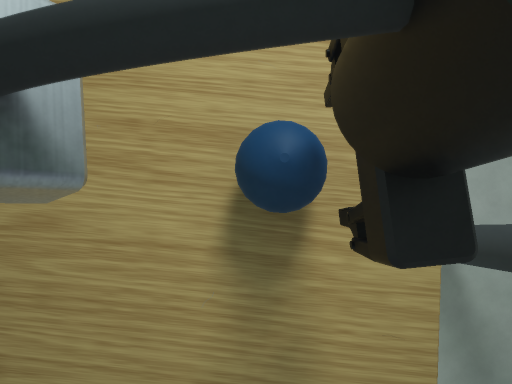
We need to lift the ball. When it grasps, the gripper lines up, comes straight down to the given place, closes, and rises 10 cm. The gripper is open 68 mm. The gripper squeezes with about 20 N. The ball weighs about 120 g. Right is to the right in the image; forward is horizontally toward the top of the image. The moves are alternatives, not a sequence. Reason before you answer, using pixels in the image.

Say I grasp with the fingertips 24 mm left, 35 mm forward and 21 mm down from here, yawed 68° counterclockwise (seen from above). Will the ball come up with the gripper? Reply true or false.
Open fingertips: [255, 103] and [345, 128]
Their height above the table: 65 mm
Way in: clear.
Between the pads: nothing. They close 5 mm to the side of it.
Answer: false

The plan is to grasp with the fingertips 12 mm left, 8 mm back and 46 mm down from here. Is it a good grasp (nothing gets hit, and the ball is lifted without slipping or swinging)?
Open fingertips: [307, 137] and [317, 222]
Their height above the table: 40 mm
Way in: a finger hits the ball at [302, 130].
Answer: No

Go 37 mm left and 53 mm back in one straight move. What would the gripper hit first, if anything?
Path of the gripper's tip: [342, 156] to [286, 237]
Height above the table: 86 mm to 86 mm
Nothing is in the way.
Answer: Nothing

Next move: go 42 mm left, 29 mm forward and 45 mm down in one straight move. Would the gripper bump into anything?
Path of the gripper's tip: [342, 156] to [274, 133]
Height above the table: 86 mm to 41 mm
After 35 mm, a finger hits the ball at [300, 190].
Answer: Yes
